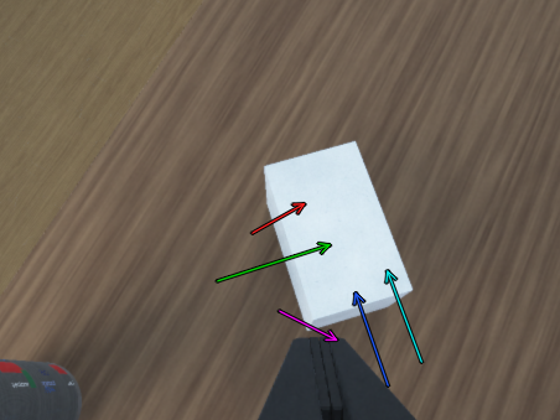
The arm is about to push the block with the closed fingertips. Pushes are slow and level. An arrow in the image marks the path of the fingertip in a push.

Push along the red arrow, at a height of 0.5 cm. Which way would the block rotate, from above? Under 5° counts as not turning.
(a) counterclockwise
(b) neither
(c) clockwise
c

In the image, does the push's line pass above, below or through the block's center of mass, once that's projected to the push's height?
Above it

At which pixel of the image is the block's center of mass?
(330, 241)

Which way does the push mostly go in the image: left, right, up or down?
right

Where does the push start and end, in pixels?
From (252, 233) to (304, 204)
